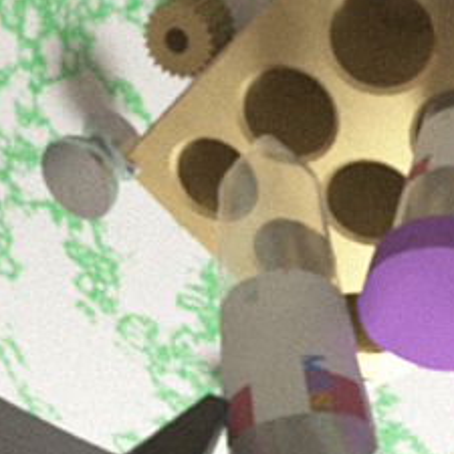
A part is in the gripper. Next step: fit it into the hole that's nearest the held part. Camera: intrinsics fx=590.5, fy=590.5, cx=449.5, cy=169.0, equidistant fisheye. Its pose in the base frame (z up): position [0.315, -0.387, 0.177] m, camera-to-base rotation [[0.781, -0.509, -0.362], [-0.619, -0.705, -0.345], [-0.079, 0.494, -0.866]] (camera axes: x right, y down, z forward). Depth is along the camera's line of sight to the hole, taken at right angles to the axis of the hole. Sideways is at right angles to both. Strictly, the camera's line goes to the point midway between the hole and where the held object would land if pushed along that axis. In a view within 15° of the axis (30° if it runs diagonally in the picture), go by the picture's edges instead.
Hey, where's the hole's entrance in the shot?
(286, 116)
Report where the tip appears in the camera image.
(266, 144)
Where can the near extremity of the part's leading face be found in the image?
(271, 136)
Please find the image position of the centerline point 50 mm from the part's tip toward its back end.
(276, 256)
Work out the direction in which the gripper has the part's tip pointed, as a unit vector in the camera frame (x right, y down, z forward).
[-0.29, -0.58, 0.76]
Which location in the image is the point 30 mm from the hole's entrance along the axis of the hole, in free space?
(252, 161)
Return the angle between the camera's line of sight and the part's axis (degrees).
33 degrees
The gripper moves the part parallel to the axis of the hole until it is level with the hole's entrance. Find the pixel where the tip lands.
(275, 131)
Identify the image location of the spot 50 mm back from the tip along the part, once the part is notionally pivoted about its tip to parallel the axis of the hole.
(198, 239)
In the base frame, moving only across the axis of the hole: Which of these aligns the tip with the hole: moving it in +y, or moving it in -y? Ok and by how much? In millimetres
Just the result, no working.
+y, 1.7 mm
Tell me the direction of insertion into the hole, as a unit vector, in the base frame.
[0.00, 0.00, -1.00]
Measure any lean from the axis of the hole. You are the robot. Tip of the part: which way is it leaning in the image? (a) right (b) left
b
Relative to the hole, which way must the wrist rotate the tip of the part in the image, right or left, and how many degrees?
Right, 21 degrees
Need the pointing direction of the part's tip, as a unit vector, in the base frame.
[-0.21, 0.33, -0.92]
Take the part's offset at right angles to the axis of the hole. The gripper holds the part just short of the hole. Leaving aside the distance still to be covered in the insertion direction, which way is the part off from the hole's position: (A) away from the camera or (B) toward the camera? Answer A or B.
A
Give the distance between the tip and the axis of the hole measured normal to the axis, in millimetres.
7.1 mm
